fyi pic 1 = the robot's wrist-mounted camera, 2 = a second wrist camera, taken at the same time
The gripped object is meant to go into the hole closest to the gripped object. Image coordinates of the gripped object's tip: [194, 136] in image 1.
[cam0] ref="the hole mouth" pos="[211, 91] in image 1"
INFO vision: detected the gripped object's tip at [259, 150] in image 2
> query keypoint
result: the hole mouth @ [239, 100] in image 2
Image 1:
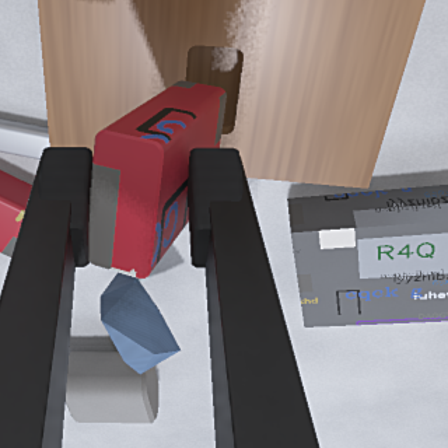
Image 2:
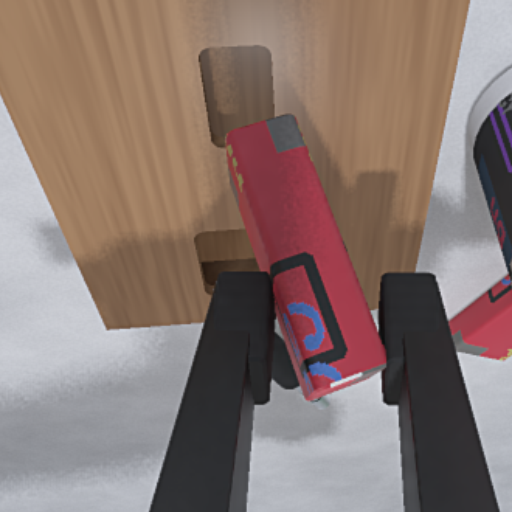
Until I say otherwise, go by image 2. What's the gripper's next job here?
Tilt the gripped object's rear end 16° to the left and 21° nearer to the camera, pivoting on its leading end. Shift the gripped object 0.32 cm to the left and 0.19 cm further from the camera. Then slide it straight in.
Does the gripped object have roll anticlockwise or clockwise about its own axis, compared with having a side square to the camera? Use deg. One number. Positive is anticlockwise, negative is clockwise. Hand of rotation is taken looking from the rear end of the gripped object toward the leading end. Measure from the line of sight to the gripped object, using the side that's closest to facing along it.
-8
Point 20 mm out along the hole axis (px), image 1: [209, 145]
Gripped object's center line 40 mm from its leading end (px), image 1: [126, 201]
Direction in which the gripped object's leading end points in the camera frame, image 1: [0.35, -0.21, 0.91]
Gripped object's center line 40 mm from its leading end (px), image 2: [340, 372]
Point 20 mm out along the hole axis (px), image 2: [242, 180]
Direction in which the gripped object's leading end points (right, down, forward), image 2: [-0.35, -0.90, 0.26]
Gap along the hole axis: 1.50 cm
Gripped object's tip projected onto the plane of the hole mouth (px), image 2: [256, 92]
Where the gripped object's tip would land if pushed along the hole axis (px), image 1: [197, 96]
